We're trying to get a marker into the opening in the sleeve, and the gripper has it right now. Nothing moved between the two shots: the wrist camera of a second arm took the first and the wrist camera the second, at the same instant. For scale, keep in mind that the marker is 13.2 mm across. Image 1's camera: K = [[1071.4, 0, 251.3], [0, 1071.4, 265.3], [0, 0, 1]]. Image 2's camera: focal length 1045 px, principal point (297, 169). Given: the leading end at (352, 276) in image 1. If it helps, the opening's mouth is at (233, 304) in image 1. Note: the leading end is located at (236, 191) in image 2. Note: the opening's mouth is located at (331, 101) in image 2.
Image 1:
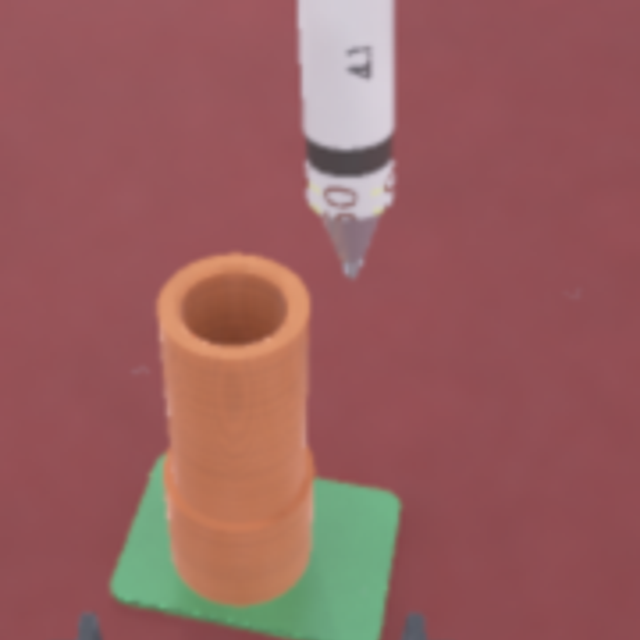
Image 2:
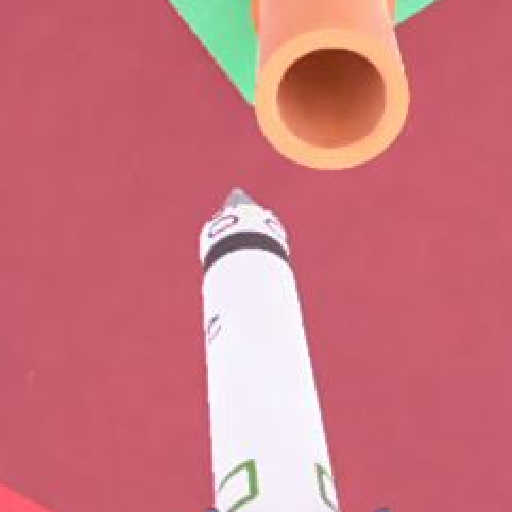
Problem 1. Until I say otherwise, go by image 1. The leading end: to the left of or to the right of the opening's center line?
right
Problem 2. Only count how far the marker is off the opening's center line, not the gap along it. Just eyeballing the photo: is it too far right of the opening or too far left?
It's too far right.
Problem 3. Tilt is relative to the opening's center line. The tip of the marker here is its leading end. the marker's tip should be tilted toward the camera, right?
no
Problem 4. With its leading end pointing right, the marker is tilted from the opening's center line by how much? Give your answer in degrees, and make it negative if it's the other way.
4
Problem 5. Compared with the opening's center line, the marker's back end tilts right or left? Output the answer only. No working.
left
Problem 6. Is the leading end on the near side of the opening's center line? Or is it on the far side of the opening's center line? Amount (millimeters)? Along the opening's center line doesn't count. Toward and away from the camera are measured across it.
3.0 mm to the near side
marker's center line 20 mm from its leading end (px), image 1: (349, 173)
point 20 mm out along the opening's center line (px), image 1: (230, 213)
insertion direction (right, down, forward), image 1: [0.01, 0.75, 0.66]
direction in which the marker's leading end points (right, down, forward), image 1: [0.07, 0.80, 0.60]
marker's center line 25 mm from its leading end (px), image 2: (247, 275)
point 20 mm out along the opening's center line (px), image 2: (337, 155)
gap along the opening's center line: 9.7 mm
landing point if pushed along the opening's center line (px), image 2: (238, 164)
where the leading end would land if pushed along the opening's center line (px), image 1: (349, 318)
